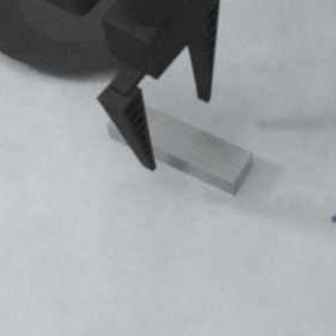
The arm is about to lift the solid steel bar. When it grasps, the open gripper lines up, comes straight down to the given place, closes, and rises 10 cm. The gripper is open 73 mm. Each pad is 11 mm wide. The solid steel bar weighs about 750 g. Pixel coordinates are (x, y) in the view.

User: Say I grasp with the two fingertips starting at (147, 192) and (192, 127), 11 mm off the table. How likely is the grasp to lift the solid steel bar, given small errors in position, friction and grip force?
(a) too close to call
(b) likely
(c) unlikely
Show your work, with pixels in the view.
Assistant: Way in: clear.
The fingers overlap it by 12 mm from their tips.
Width at the pads: 33 mm
Once gripped, the pads press on it head-on.
Weight: about 750 g
Center of mass: (179, 145), 1 mm horizontally from the middle of where it's gripped
The pads can hold that.
Answer: b
